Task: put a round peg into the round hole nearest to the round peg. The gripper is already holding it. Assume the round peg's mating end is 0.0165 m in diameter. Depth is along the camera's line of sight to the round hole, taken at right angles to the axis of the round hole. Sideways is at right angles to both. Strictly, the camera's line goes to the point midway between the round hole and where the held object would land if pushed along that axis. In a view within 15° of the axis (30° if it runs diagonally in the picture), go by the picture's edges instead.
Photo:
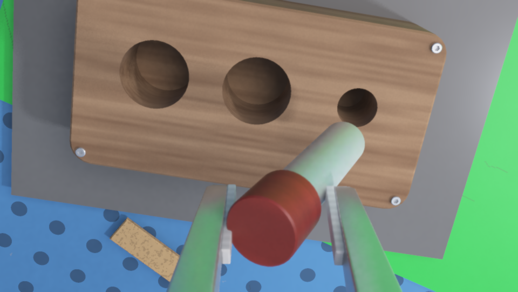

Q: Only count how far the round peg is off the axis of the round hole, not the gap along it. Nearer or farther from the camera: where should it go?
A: nearer

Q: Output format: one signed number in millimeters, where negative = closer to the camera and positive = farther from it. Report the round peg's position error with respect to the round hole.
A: 1.9

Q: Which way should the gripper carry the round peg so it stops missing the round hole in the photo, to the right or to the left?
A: It should carry it to the right.

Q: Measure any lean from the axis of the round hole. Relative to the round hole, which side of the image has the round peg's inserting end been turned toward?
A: Right
